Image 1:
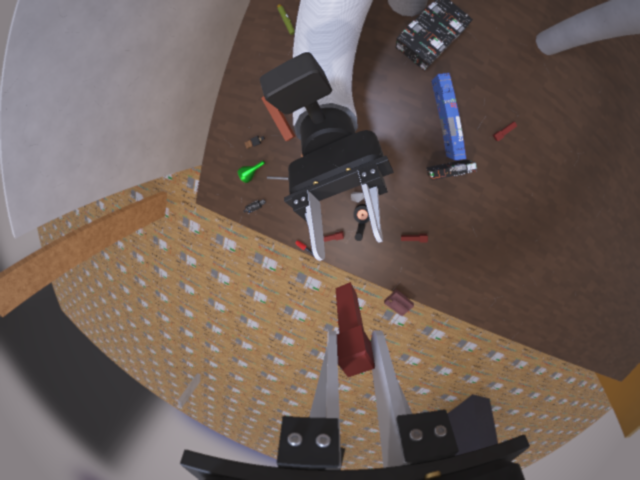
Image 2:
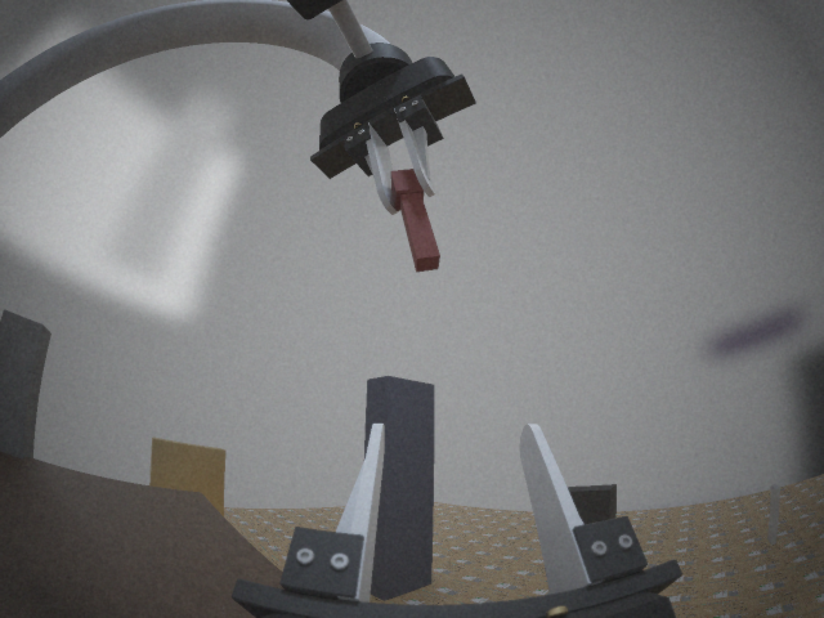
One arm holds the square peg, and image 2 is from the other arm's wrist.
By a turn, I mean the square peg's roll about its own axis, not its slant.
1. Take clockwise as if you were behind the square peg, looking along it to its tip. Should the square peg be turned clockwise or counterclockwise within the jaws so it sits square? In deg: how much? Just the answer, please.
Clockwise, 28°
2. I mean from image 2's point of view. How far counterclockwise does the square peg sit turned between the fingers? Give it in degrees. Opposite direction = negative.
-28
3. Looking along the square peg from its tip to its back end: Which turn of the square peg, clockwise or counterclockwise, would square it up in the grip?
Counterclockwise
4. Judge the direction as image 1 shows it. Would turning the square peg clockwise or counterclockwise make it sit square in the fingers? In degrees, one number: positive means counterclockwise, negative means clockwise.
-28
